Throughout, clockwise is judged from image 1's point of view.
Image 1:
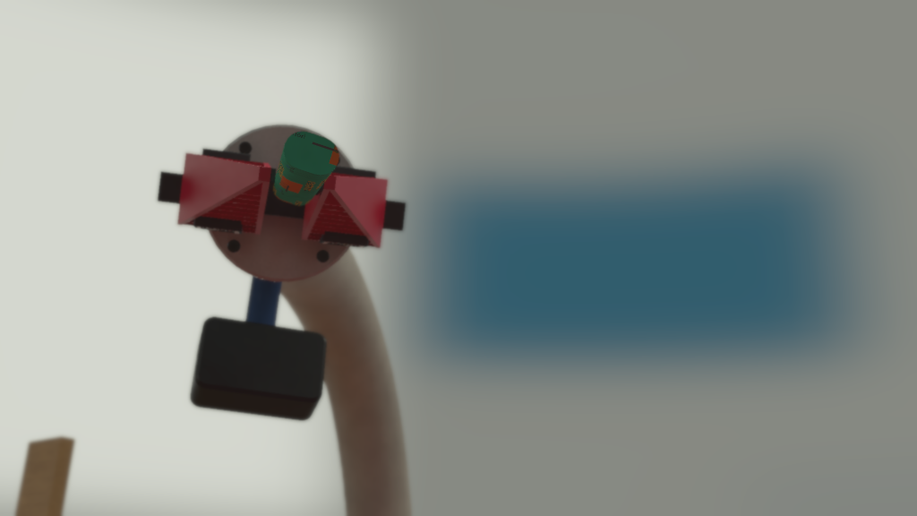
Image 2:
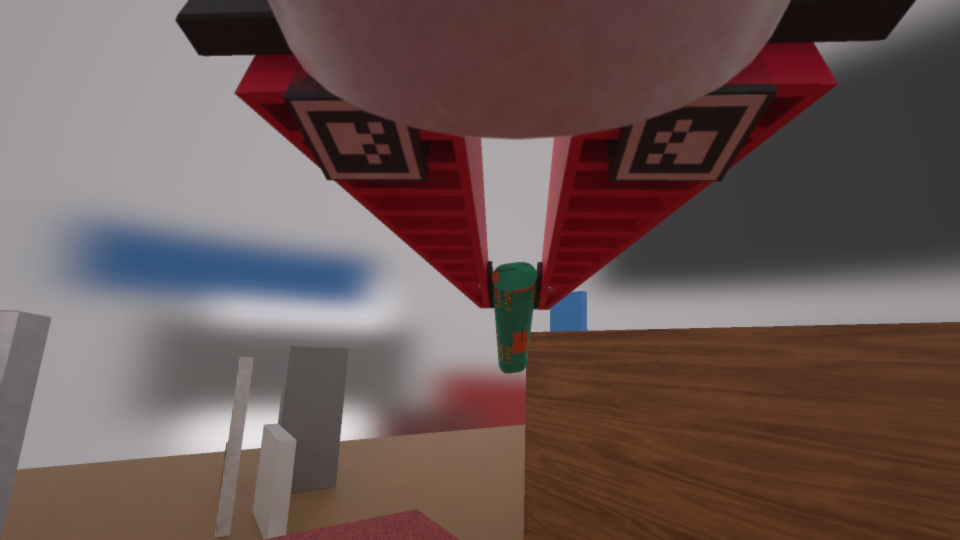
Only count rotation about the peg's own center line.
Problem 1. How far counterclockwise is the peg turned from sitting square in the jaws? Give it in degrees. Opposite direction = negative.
-11
